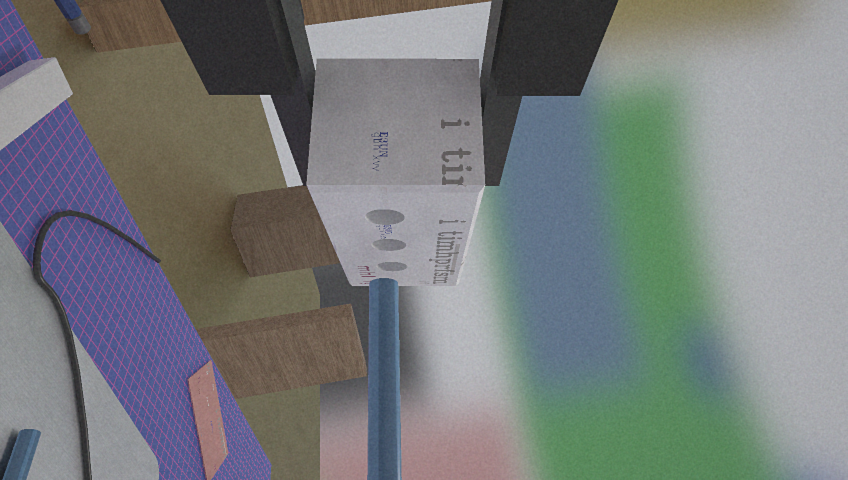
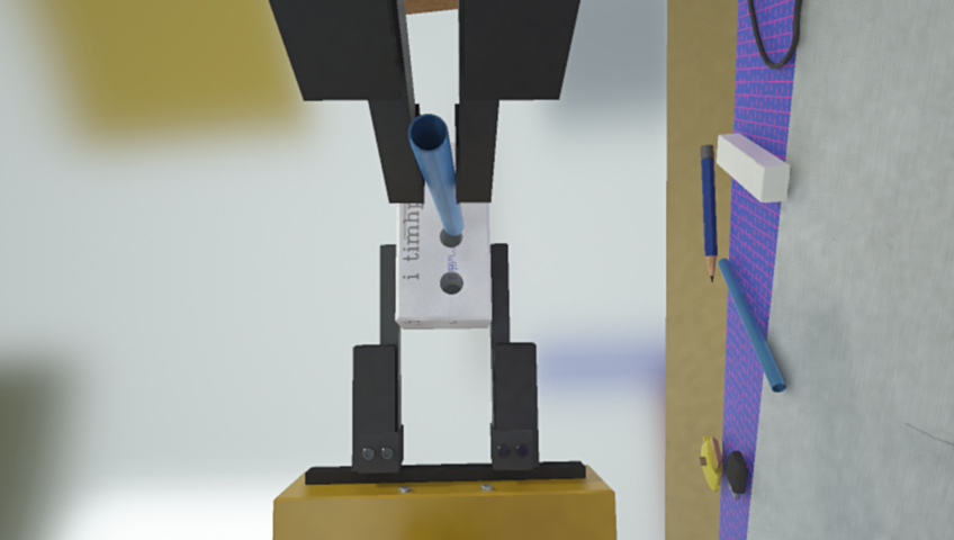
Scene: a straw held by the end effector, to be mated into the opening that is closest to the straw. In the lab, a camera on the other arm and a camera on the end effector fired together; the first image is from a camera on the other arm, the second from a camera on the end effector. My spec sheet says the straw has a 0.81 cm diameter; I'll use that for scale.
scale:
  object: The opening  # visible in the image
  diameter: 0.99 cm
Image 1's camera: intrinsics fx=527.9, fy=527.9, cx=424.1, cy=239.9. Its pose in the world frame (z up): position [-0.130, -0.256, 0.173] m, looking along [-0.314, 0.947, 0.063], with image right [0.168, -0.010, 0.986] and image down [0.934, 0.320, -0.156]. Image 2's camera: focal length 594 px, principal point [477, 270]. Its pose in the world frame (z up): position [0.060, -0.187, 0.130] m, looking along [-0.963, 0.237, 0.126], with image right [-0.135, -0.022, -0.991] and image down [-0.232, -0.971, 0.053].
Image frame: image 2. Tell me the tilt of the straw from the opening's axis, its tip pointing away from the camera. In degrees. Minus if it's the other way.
7.4
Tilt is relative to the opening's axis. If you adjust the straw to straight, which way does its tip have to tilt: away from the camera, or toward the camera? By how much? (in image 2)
Toward the camera, 7.4 degrees
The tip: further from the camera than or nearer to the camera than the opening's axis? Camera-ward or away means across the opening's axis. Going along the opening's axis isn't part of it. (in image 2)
Further
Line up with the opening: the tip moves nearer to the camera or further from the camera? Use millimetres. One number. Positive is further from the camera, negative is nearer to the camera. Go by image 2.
-1
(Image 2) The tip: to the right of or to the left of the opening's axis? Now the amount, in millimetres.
Right, 1 mm
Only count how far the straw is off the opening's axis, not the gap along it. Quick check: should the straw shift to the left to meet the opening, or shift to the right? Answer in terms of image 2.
It should shift to the left.
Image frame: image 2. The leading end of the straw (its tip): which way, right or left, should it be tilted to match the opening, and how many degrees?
Left, 2.1°
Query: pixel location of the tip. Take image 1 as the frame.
[383, 283]
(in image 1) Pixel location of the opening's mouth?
[388, 245]
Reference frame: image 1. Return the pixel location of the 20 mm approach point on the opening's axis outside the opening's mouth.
[387, 314]
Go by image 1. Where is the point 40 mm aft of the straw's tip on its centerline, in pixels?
[384, 434]
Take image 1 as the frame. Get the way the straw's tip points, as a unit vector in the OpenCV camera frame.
[-0.04, -0.88, 0.47]
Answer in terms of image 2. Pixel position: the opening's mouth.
[451, 236]
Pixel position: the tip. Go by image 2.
[453, 226]
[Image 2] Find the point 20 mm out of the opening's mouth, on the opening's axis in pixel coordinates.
[450, 223]
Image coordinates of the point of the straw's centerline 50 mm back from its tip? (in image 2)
[447, 202]
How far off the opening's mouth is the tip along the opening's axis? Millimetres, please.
11 mm
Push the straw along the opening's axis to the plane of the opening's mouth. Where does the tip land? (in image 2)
[454, 233]
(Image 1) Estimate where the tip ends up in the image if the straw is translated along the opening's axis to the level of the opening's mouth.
[384, 246]
